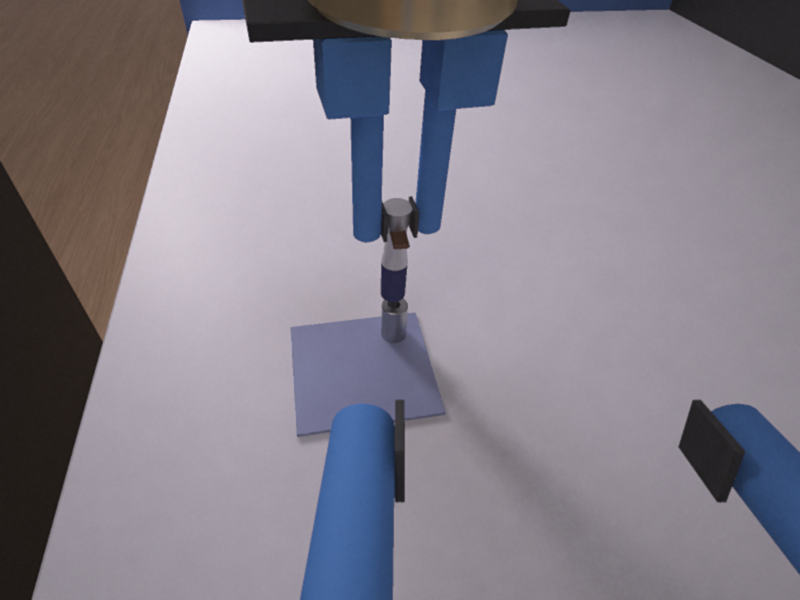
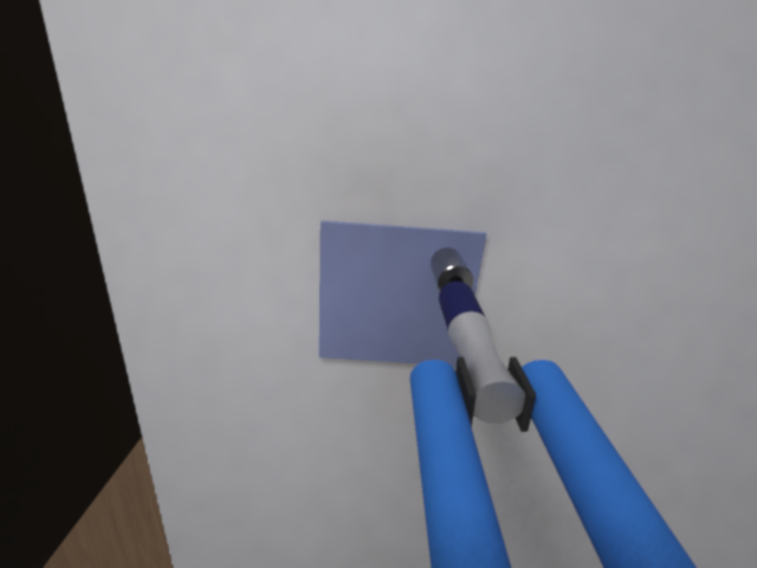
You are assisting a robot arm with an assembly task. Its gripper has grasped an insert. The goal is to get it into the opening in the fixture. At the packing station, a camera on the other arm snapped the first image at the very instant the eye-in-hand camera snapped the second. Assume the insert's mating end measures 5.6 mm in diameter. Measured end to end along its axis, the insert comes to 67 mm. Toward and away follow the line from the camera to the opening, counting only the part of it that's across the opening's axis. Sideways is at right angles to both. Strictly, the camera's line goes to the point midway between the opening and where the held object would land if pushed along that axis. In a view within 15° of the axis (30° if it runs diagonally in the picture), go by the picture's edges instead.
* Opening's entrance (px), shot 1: (394, 304)
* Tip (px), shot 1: (392, 304)
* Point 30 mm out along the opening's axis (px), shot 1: (396, 264)
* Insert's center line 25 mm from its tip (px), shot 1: (393, 272)
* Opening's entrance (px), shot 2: (455, 282)
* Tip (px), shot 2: (451, 287)
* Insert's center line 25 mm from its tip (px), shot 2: (464, 318)
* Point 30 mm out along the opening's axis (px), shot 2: (471, 316)
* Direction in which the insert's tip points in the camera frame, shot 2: [0.00, -0.43, 0.90]
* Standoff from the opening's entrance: 2 mm
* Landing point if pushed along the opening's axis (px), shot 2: (451, 285)
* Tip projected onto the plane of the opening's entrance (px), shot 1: (392, 306)
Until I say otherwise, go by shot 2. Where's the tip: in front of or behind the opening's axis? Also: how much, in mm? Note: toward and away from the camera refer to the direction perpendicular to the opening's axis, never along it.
0 mm
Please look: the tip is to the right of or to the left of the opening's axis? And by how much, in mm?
2 mm left
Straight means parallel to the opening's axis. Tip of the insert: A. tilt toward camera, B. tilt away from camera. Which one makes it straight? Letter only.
B
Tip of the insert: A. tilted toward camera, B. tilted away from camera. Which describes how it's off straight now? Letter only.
A
